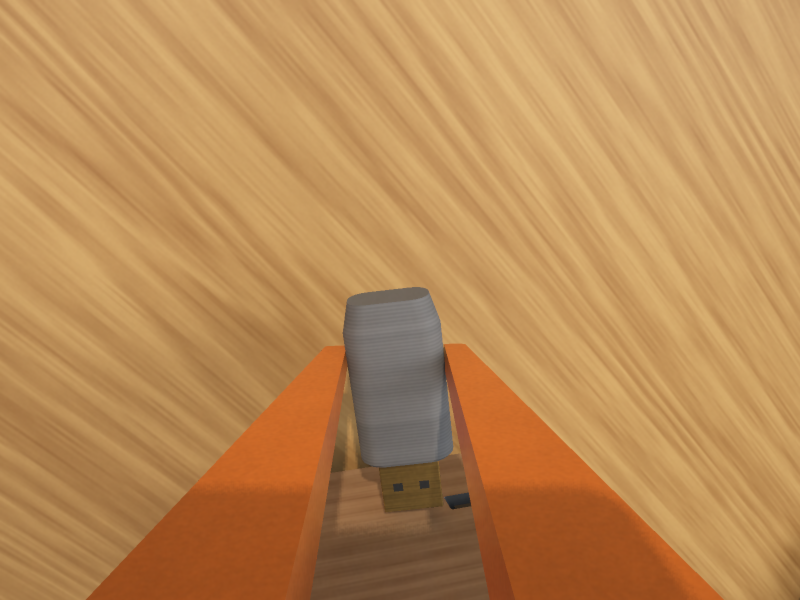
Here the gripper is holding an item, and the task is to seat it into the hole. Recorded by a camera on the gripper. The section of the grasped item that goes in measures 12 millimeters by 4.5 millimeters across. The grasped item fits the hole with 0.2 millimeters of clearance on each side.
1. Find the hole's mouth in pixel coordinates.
(474, 498)
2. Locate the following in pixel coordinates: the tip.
(413, 503)
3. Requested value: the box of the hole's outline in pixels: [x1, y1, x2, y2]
[443, 487, 506, 509]
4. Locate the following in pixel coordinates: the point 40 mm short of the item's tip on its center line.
(390, 321)
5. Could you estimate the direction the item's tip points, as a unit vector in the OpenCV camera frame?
[0.11, 0.95, 0.30]
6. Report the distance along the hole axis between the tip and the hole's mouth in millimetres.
2.6 mm
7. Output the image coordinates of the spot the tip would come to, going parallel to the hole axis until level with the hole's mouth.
(414, 514)
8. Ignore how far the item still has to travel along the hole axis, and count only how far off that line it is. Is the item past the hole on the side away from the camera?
No
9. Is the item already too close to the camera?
Yes
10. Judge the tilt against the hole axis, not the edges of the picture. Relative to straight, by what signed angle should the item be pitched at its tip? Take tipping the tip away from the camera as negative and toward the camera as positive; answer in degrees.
+2°
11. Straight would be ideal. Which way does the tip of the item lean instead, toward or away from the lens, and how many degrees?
Away from the lens, 2°
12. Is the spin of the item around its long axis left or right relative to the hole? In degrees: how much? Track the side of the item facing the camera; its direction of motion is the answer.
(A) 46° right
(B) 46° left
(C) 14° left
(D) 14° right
C
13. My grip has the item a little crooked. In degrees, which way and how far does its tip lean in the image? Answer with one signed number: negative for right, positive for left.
-6°
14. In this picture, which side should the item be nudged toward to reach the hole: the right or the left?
It should be nudged toward the right.
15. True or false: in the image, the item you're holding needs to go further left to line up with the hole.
False
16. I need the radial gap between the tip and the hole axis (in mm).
14.3 mm
